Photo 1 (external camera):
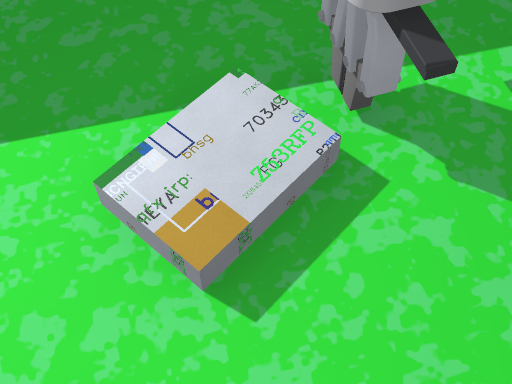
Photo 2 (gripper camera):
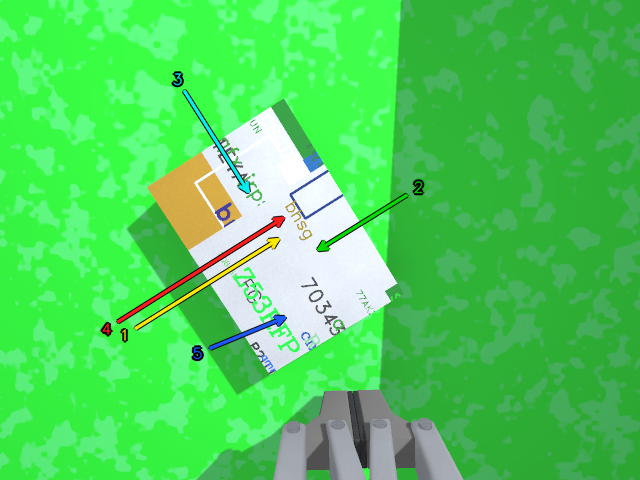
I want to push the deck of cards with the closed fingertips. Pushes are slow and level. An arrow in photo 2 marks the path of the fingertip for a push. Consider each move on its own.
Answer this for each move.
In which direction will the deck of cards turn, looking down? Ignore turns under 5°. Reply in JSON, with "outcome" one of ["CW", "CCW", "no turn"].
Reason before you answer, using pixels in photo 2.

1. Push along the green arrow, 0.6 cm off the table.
Center of mass: [279, 239]
Path: [406, 195] to [318, 249]
Looking along the push, its line passes 1.2 cm left of the center of mass.
Pushing on the left turns it clockwise.
Answer: {"outcome": "CW"}

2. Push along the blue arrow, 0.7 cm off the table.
Center of mass: [279, 239]
Path: [210, 348] to [284, 317]
Looking along the push, its line passes 3.0 cm right of the center of mass.
Pushing on the right turns it counterclockwise.
Answer: {"outcome": "CCW"}
